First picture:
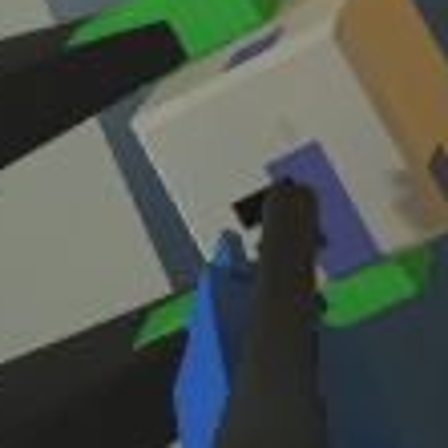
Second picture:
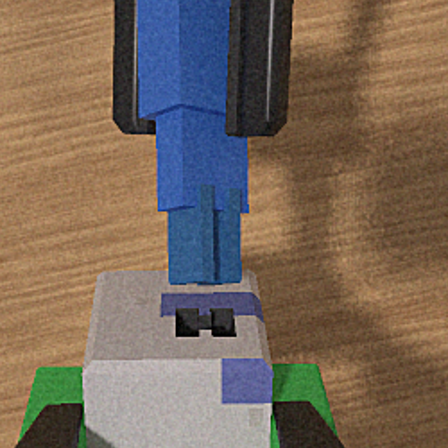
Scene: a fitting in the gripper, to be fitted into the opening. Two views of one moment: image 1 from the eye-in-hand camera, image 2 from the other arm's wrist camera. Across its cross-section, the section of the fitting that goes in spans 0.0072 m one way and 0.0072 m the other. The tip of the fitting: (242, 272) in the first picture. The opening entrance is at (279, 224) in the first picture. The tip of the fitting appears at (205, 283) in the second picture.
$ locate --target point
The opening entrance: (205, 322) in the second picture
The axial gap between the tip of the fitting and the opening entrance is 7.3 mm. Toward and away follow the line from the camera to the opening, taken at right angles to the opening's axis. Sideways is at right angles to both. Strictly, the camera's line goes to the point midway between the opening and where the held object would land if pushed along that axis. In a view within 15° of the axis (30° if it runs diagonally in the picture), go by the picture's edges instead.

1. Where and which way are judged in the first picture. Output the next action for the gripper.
Swing the fitting's back end 15 deg left and 28 deg farther from the camera, pivoting on its tip. Twist it 39 deg clockwise, as seen from its back end. Move the fitting 1.1 mm right and 1.8 mm closer to the camera. Then guide it straight in.
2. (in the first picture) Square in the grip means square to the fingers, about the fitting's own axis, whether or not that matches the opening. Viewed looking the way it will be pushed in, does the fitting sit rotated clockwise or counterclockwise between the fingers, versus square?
clockwise
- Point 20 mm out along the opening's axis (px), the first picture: (213, 349)
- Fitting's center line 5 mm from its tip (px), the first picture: (246, 290)
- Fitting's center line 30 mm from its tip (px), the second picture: (201, 67)
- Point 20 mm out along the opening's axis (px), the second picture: (205, 191)
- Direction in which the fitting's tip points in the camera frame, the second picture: [0.02, 1.00, -0.02]
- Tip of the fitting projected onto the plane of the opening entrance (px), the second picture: (204, 329)
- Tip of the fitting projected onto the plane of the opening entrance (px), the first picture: (264, 230)
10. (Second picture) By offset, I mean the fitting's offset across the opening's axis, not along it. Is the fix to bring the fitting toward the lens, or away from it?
Away from the lens, 2.1 mm.
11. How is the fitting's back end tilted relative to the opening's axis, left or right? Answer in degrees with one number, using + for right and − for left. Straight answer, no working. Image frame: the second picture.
-1
